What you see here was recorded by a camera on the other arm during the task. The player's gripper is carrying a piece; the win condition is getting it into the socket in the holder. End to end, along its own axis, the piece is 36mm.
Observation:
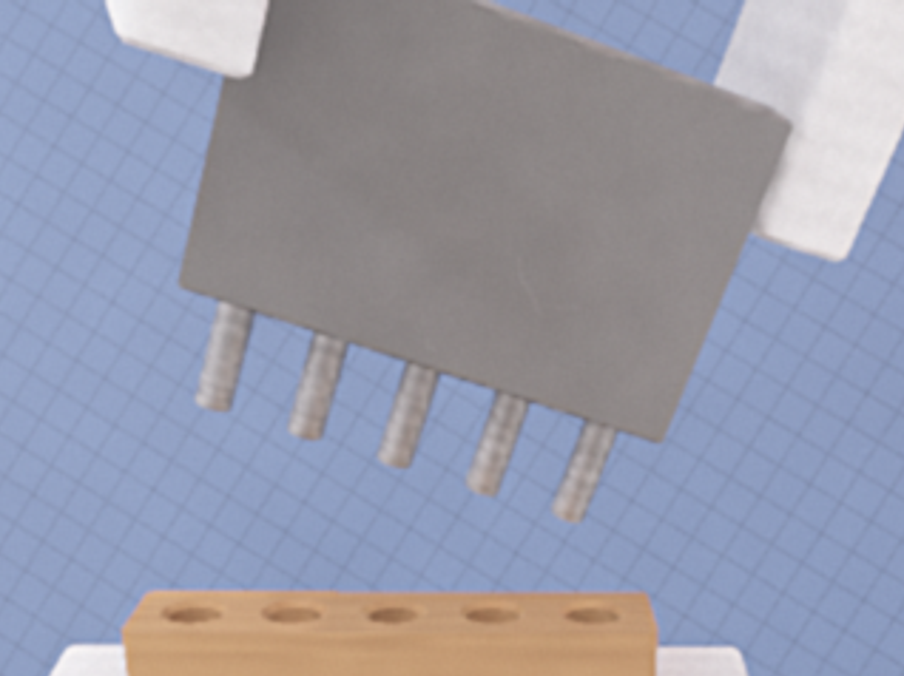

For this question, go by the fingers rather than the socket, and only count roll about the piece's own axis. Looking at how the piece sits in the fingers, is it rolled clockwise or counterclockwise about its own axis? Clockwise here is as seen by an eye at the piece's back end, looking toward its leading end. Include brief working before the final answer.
Across its leading end, its midline runs from (196, 398) to (582, 519)
Square in the fingers, that would run from (193, 419) to (572, 497)
So it's rolled about 16° clockwise
Answer: Clockwise

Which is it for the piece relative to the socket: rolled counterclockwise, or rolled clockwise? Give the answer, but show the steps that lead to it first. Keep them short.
Across its leading end, its midline runs from (196, 398) to (582, 519)
Matched to the socket, that would run from (197, 397) to (582, 521)
So it's rolled about 2° counterclockwise
Answer: Counterclockwise

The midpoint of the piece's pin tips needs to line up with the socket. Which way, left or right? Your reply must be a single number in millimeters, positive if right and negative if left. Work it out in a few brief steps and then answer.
Leading end at (394, 460), socket at (393, 611)
Gap along the axis ≈ 8.9 mm
Pushed straight in, it lands at (396, 558)
Its miss has a component of 4.7 px right
Scale that way ≈ 11.81 px/mm
Offset = 4.7 / 11.81 = 0.4 mm
Answer: -0.4

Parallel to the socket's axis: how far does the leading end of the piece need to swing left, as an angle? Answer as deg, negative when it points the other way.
-18

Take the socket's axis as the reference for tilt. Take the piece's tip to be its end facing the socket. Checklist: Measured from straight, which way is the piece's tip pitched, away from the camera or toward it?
The tip is pitched 7° away from the camera.

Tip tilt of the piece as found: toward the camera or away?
As found, the tip is tilted 7° away from the camera.

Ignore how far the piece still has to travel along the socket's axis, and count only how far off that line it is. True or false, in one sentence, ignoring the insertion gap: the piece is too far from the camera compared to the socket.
True, it is too far from the camera.

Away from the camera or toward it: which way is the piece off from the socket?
away

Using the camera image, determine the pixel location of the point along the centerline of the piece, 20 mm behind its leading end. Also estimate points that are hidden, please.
(465, 236)

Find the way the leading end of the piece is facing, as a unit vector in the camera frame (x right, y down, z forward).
[-0.32, 0.83, 0.46]

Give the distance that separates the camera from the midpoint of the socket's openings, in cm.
11.3 cm

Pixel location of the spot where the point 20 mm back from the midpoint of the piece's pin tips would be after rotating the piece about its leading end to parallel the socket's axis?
(387, 218)
